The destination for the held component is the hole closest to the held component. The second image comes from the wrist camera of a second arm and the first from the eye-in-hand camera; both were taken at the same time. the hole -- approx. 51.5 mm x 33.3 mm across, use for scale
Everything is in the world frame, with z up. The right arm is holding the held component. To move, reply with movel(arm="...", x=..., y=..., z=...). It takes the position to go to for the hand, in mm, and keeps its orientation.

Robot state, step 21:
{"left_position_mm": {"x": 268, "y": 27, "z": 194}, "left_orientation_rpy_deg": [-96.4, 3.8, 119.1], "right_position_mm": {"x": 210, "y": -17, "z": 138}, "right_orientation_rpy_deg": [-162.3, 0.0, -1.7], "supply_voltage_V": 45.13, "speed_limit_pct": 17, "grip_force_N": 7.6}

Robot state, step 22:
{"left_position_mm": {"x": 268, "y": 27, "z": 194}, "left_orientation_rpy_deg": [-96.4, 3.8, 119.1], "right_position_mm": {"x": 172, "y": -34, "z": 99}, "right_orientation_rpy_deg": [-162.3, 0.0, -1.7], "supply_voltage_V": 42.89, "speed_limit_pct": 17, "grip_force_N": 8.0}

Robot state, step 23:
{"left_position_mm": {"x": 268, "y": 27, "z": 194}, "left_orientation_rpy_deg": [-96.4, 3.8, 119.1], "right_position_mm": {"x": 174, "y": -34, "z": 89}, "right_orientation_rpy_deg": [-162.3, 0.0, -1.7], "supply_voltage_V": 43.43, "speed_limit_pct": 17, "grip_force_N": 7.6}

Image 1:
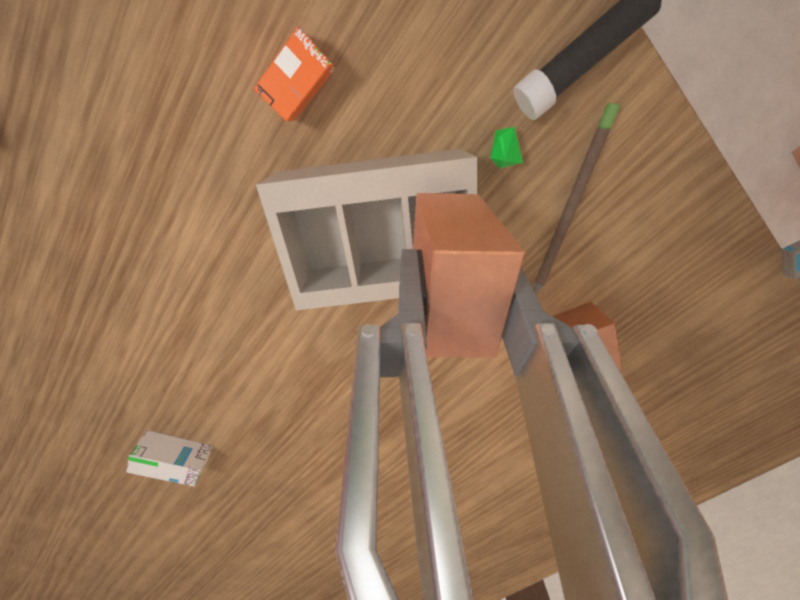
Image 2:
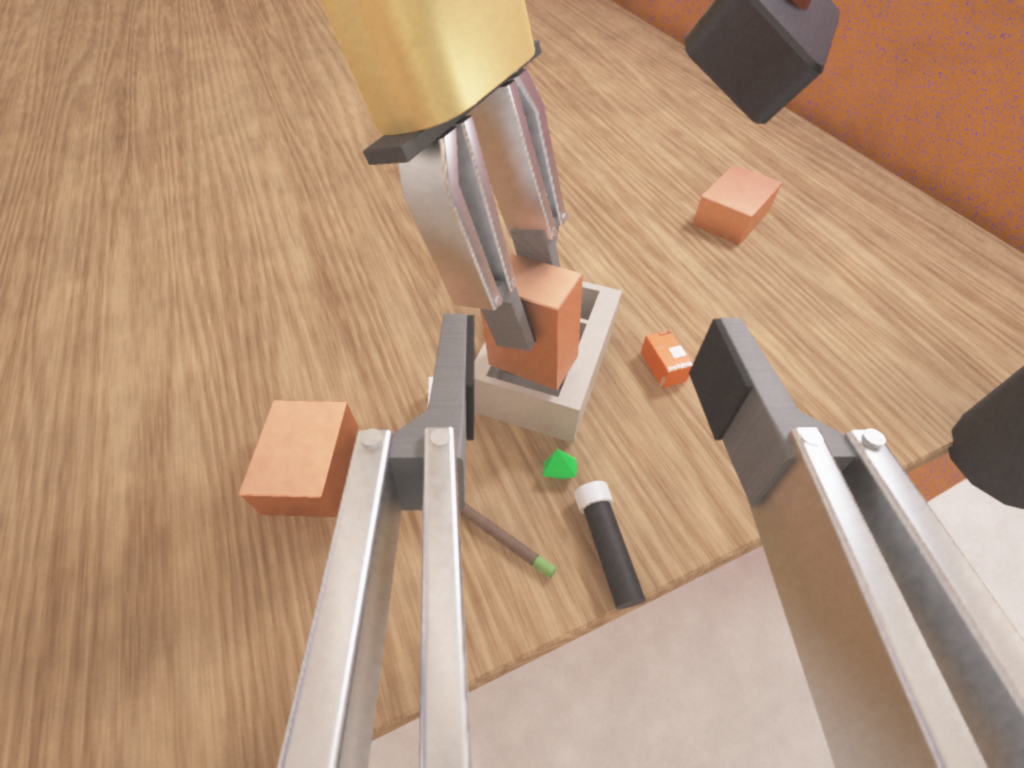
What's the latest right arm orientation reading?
[-162.3, 0.0, -1.7]
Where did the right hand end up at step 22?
{"x": 172, "y": -34, "z": 99}
